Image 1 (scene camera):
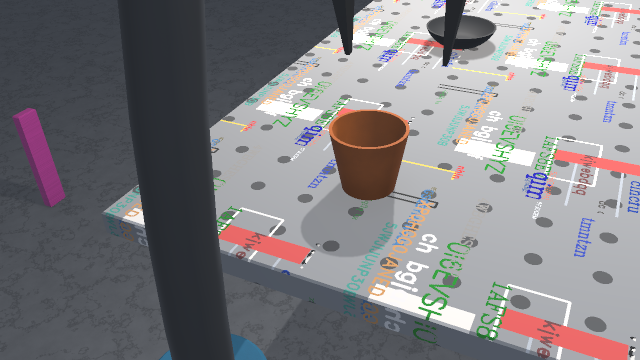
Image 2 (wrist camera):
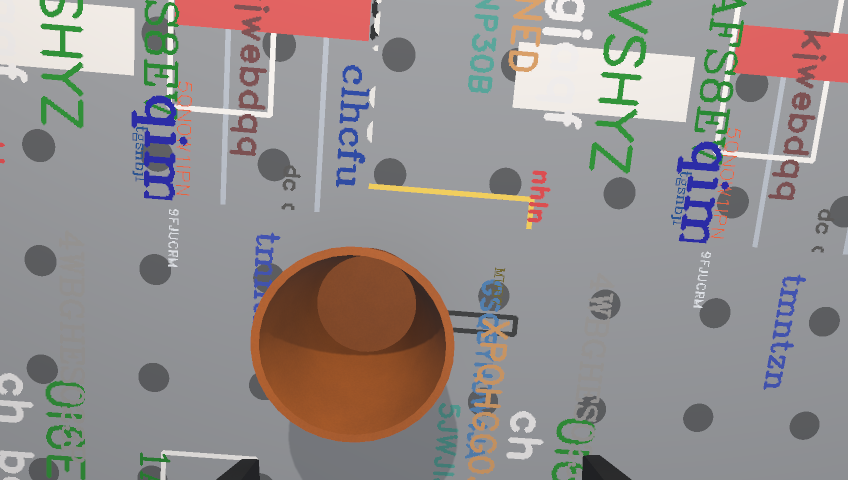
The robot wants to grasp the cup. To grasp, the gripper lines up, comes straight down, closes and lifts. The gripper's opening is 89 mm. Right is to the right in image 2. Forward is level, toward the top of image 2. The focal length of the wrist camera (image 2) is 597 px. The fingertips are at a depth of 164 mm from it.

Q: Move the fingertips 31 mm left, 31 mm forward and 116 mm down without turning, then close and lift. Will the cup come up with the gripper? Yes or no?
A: Yes

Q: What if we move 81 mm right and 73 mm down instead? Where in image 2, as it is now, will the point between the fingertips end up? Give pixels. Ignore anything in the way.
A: (624, 371)

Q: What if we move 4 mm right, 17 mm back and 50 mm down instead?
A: (431, 441)

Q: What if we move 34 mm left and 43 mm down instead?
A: (322, 405)

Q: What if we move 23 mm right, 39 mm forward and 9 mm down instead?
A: (502, 322)

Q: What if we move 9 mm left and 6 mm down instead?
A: (390, 459)

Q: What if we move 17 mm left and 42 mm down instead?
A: (371, 405)
